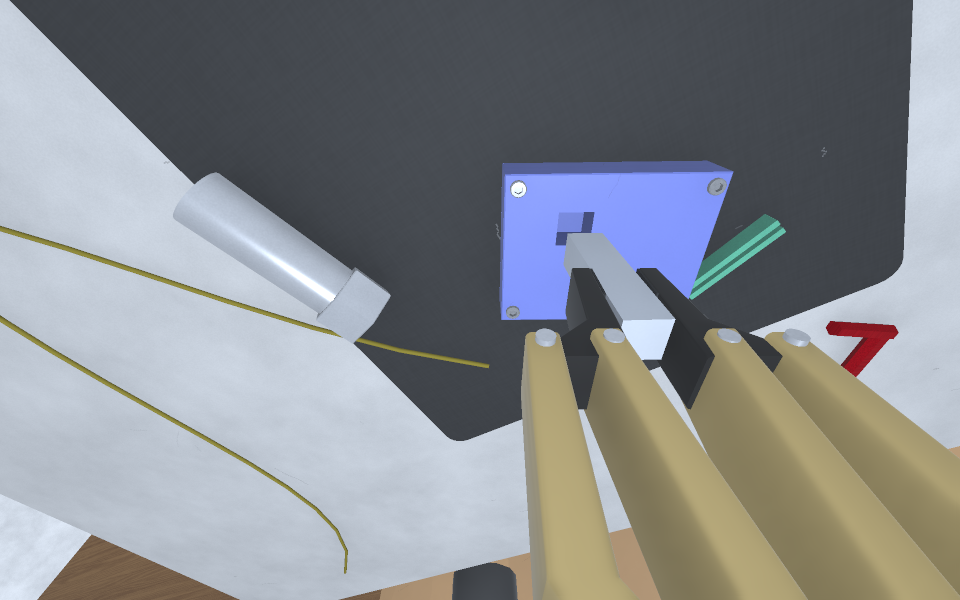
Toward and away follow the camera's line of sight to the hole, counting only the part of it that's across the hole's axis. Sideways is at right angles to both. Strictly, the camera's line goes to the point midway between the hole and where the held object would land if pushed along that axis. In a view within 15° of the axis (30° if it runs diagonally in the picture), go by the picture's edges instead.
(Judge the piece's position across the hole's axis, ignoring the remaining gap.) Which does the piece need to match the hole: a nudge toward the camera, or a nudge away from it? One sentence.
It needs a nudge toward the camera.
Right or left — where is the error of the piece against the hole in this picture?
Left
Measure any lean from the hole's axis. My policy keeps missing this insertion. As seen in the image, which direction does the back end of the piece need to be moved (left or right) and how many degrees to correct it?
Left, 2 degrees
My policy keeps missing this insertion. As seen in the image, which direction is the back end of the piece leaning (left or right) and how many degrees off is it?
Right, 2 degrees
